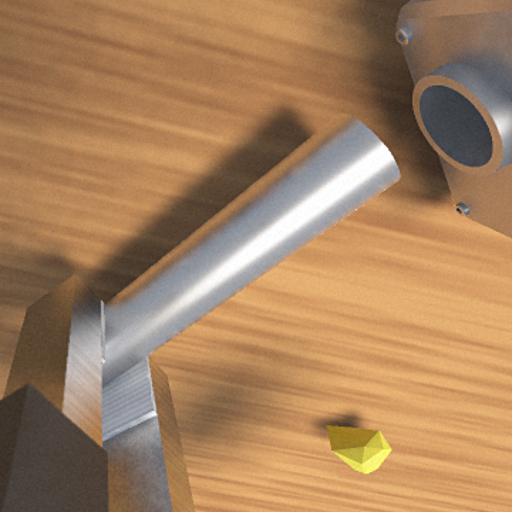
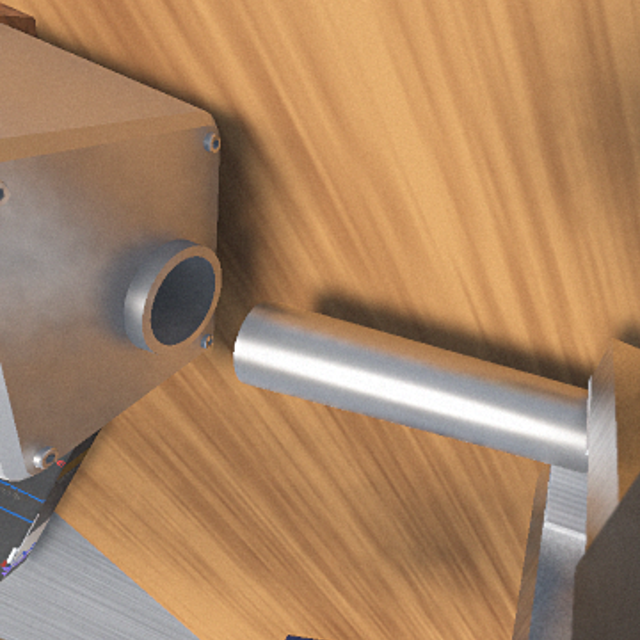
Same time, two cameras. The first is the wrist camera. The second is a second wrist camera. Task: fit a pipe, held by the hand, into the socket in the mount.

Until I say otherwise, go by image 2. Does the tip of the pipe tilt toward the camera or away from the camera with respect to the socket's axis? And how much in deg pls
Away, 4°

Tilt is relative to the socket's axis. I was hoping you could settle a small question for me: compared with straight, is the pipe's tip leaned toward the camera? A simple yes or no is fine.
No

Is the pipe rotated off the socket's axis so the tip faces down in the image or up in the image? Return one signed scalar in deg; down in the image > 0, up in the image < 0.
5

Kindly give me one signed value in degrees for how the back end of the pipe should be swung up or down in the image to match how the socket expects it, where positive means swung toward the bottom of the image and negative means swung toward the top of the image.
+5°

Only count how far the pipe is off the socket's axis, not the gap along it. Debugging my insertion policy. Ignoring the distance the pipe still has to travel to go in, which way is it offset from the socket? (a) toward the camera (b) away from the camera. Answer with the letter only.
b

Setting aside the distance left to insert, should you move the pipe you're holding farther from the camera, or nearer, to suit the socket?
Nearer
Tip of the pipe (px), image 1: [367, 148]
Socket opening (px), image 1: [453, 127]
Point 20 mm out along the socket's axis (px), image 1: [362, 182]
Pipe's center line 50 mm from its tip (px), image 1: [196, 277]
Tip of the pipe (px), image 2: [260, 342]
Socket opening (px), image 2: [185, 301]
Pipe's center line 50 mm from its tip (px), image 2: [462, 397]
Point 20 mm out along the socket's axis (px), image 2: [275, 334]
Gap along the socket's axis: 15.5 mm
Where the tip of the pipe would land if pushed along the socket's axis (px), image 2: [193, 318]
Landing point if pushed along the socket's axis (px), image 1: [437, 102]
